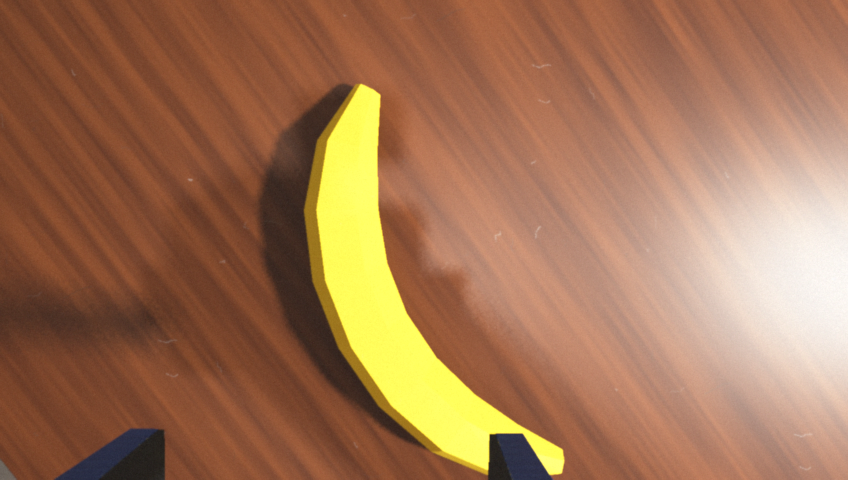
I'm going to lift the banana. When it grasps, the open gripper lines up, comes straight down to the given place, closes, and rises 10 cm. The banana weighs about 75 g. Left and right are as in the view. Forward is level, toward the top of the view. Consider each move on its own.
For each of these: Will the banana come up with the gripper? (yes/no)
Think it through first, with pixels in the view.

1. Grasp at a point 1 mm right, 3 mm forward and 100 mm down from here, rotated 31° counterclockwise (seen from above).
Open fingertips: (292, 388) and (446, 300)
Their height above the table: 4 mm
Way in: clear.
The fingers overlap it by 22 mm from their tips.
Width at the pads: 29 mm
Once gripped, the pads press on it head-on.
Weight: about 75 g
Center of mass: (395, 318), 10 mm horizontally from the middle of where it's gripped
The pads can hold that.
Answer: yes

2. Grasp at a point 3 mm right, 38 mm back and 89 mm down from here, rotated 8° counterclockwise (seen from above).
Open fingertips: (280, 467) and (464, 443)
Their height above the table: 15 mm
Way in: a finger hits the banana at (465, 434).
Answer: no

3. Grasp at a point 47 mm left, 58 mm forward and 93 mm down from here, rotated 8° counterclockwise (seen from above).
Open fingertips: (150, 220) and (336, 196)
Their height above the table: 11 mm
Way in: a finger hits the banana at (334, 215).
Answer: no
